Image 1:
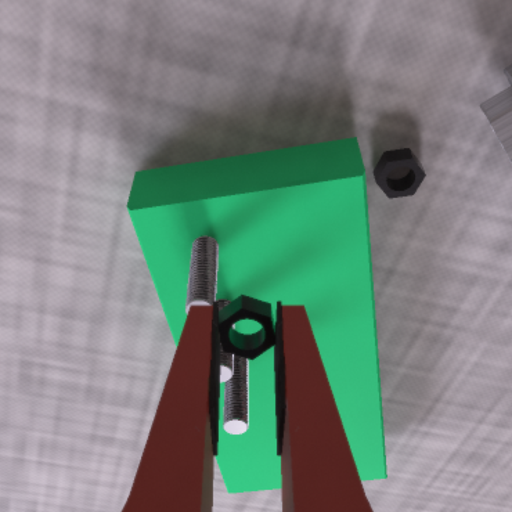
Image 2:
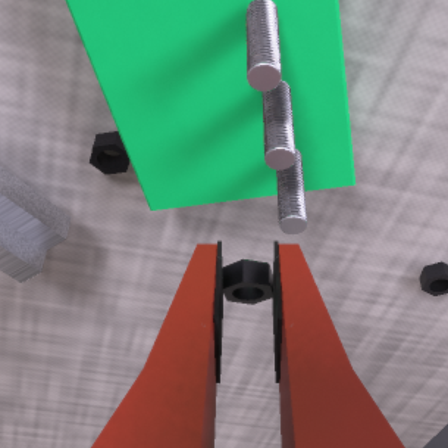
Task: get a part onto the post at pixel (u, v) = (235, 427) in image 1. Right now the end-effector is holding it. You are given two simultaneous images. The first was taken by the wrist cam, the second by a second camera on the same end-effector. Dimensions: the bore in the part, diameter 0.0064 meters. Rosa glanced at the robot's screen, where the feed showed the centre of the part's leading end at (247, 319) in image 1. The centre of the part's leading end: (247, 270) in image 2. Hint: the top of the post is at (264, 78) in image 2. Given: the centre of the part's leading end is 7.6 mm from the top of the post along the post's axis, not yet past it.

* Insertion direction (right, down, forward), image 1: [0.00, -0.64, 0.77]
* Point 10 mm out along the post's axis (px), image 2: (265, 116)
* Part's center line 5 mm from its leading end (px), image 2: (248, 293)
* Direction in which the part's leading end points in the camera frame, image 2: [-0.01, -0.84, 0.54]
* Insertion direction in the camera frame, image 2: [0.00, -0.72, 0.70]
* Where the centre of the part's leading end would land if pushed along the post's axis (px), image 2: (247, 241)
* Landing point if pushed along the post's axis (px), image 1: (247, 292)

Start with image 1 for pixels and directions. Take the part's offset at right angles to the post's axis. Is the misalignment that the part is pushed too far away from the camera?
No

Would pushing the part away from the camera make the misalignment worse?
No

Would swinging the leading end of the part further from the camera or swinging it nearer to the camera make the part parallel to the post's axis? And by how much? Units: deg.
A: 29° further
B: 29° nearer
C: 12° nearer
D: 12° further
C
